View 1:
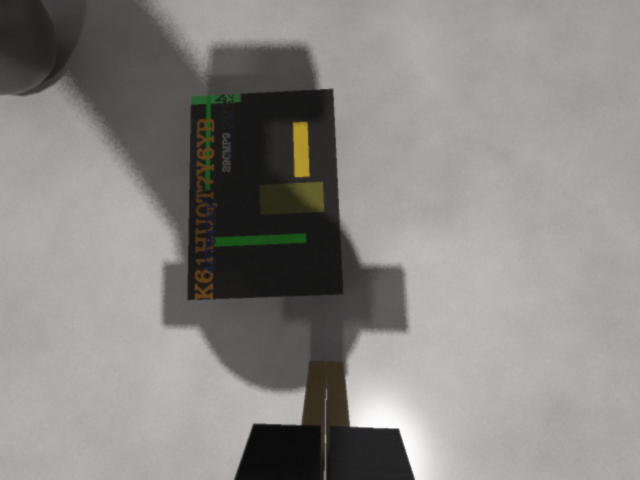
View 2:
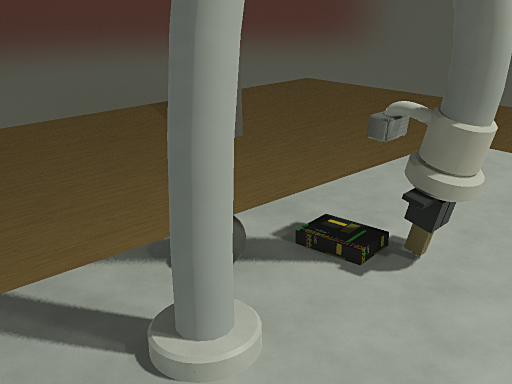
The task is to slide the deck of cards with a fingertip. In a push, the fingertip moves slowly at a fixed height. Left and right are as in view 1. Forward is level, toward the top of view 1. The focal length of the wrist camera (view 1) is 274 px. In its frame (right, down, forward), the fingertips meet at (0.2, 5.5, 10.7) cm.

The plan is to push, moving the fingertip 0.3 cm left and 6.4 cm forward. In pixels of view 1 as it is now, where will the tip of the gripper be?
(318, 220)

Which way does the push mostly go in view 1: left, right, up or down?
up

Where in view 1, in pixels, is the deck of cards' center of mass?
(267, 196)

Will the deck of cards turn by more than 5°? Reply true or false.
true

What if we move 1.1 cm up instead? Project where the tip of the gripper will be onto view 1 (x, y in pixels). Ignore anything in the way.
(326, 394)
